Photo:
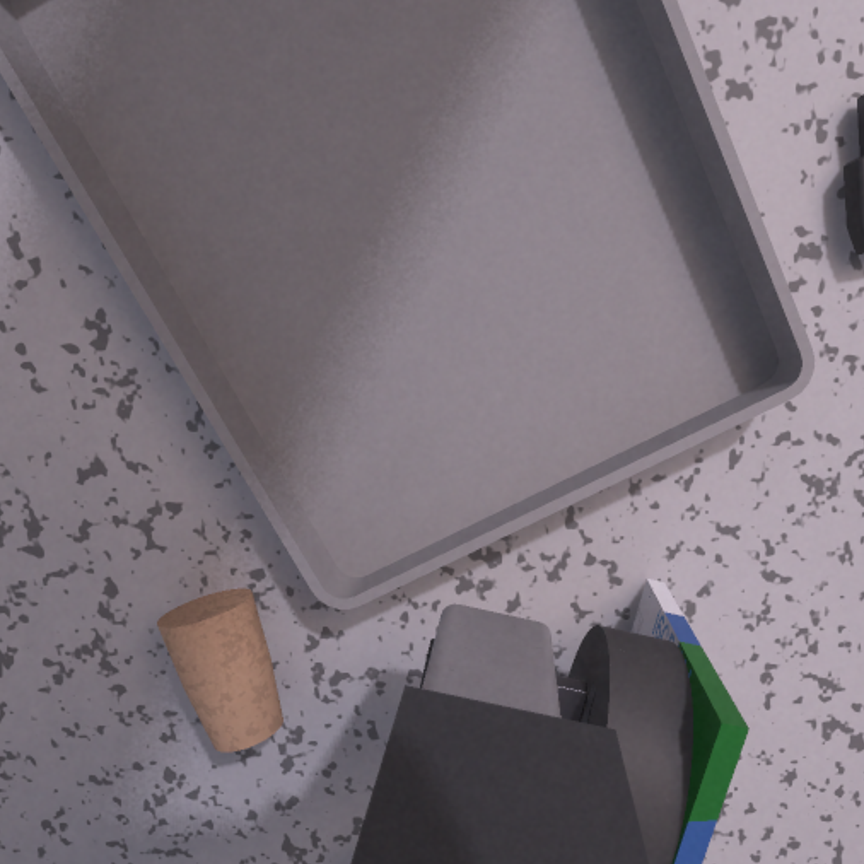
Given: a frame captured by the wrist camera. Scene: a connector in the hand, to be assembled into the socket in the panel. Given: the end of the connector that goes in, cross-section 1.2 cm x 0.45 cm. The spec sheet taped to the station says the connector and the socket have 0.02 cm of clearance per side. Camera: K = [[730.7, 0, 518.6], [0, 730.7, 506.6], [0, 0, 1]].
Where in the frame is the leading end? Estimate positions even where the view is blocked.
(579, 714)
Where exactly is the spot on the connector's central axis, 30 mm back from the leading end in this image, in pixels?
(425, 681)
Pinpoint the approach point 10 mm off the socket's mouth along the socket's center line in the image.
(535, 704)
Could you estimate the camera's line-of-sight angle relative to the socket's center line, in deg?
78.2 deg
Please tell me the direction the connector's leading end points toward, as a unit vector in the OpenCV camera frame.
[0.97, 0.22, 0.06]
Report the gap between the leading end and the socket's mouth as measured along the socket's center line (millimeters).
1 mm
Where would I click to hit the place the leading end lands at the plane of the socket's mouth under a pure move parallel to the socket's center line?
(586, 715)
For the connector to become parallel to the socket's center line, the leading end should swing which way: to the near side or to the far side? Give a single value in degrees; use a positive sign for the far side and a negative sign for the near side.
0.0
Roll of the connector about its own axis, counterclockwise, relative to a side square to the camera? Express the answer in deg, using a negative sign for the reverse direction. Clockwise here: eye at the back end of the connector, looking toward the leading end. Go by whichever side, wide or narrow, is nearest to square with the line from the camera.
-28.2
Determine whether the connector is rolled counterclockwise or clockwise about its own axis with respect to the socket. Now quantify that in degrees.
0.0 deg
